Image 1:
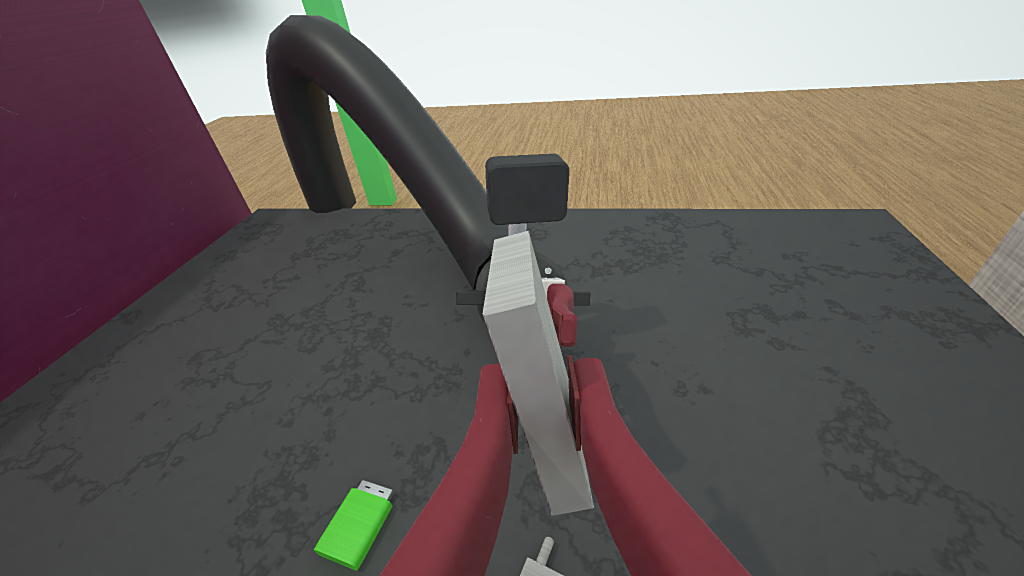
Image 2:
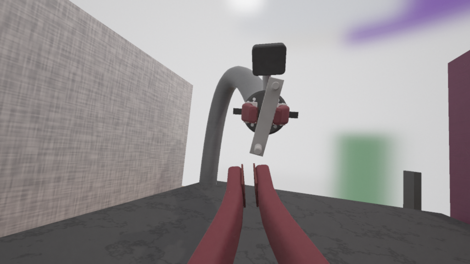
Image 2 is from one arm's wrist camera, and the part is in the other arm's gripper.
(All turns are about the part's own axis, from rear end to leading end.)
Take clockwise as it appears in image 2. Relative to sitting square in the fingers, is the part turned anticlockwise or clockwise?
clockwise
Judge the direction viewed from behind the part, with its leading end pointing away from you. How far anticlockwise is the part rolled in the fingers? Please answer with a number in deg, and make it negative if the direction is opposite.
+10
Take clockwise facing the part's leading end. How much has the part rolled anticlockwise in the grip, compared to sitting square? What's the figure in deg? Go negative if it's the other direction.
-10
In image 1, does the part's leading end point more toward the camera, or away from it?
away
